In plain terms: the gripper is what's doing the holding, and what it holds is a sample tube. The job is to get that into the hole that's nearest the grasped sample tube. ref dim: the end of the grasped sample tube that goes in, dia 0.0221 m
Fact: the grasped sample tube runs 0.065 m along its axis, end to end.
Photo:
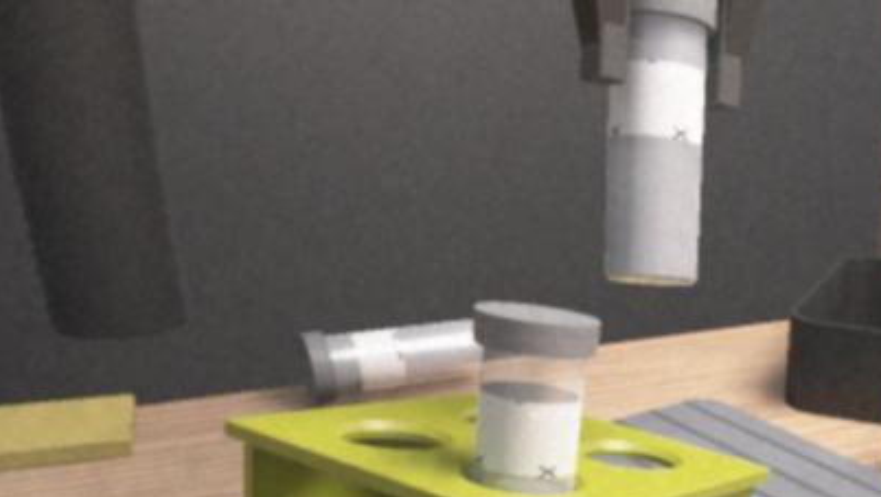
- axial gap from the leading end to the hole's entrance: 43.8 mm
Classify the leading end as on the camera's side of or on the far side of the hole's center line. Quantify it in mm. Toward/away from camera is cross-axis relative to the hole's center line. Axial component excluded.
Hard to tell from this view: somewhere between 4.0 mm to the camera's side and 6.0 mm to the far side. A closer look or another angle would help.
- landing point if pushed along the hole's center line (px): [629, 454]
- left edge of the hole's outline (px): [583, 448]
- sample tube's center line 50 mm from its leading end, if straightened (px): [676, 62]
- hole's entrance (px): [630, 454]
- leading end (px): [650, 281]
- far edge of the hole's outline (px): [631, 443]
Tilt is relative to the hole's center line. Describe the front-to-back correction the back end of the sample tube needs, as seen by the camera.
Leaning toward the camera
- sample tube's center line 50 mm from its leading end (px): [657, 65]
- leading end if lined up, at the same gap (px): [650, 281]
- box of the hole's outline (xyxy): [583, 442, 675, 467]
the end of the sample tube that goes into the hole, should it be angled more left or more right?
left
